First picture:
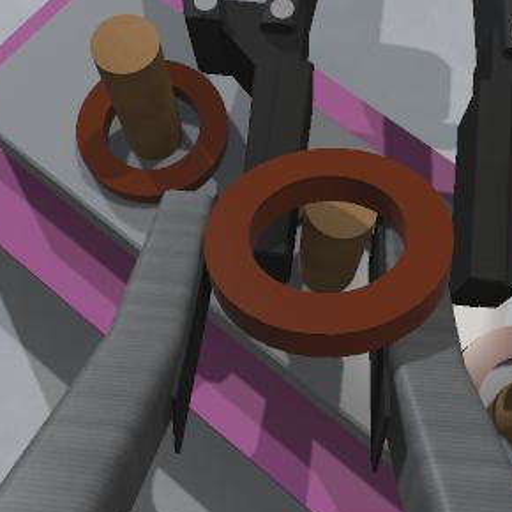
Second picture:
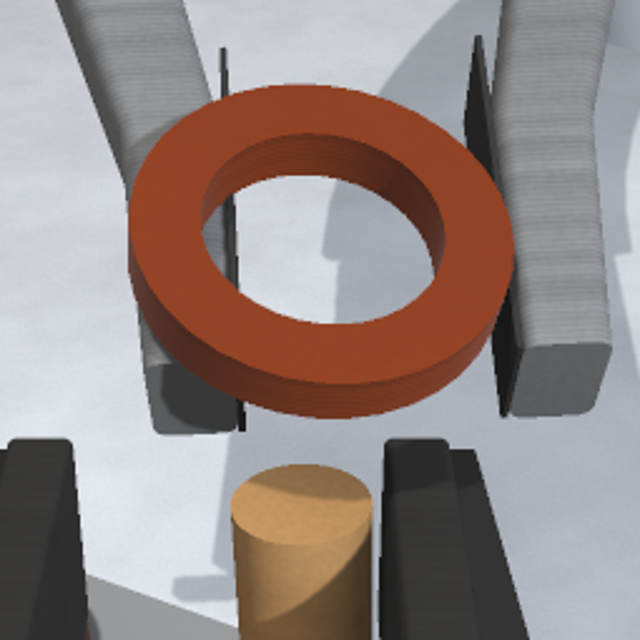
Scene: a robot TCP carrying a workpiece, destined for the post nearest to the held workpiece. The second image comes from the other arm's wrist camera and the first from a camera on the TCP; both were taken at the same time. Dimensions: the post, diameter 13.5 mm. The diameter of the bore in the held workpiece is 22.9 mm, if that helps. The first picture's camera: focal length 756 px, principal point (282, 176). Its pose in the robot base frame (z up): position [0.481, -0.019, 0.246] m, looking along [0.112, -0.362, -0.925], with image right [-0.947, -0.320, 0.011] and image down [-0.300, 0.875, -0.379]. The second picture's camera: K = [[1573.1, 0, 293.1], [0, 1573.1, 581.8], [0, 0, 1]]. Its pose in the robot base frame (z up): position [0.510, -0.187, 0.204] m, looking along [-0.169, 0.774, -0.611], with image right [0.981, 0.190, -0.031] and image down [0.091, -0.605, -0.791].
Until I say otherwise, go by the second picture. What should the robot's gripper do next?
Tilt the workpiece's top 8 degrees to the left and 24 degrees away from the viewer, pivoting on its leading end. Shift the workpiece 15 mm toward the viewer. Then slide it straight on.
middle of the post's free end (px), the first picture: (342, 202)
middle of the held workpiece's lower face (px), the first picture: (328, 255)
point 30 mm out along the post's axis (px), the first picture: (360, 128)
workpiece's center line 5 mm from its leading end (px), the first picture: (327, 233)
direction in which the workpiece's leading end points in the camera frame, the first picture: [0.08, 0.73, 0.68]
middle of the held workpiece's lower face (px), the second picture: (315, 265)
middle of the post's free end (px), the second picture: (301, 503)
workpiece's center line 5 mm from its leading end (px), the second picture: (322, 230)
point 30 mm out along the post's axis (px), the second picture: (291, 206)
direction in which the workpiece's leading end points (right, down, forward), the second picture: [-0.12, 0.48, 0.87]
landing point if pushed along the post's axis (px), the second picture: (319, 417)
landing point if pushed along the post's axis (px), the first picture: (321, 283)
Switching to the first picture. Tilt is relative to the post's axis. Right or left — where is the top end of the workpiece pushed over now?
It is pushed over to the left.
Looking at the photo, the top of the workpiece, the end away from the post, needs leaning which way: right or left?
right
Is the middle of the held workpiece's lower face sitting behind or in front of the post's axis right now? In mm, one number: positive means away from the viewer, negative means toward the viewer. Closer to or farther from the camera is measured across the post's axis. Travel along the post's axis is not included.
-15
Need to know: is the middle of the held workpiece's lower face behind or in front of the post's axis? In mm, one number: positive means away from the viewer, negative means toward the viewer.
-15
